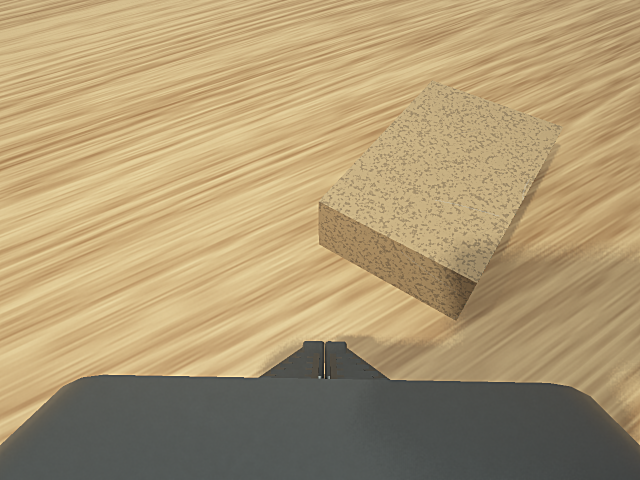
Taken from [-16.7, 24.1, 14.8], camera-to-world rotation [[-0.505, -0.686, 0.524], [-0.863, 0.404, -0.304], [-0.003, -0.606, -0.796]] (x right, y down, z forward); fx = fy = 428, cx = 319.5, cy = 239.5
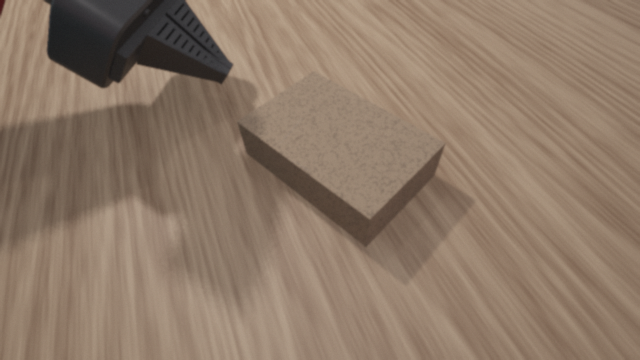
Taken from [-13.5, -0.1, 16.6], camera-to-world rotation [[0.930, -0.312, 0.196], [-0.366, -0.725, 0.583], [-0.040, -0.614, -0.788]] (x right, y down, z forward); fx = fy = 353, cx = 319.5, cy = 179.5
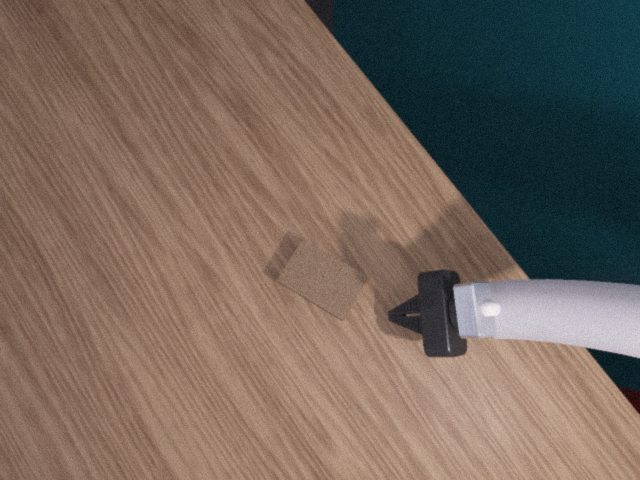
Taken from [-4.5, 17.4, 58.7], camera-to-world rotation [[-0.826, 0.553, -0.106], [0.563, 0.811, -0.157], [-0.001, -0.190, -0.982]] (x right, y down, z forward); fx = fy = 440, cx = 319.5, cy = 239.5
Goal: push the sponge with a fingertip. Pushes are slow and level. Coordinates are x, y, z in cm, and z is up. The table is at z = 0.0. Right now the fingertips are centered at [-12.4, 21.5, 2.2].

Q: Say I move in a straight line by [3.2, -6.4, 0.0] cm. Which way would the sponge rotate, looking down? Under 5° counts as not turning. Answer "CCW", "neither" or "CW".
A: neither

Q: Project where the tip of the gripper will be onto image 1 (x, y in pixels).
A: [424, 209]

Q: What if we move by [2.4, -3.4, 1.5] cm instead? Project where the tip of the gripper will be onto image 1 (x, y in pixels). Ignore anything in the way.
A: [376, 231]

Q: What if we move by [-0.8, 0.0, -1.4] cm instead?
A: [336, 393]

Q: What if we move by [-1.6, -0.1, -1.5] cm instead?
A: [352, 417]

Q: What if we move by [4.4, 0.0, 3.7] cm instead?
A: [248, 182]

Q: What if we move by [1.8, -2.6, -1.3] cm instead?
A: [359, 295]

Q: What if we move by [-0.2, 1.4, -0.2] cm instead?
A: [287, 390]
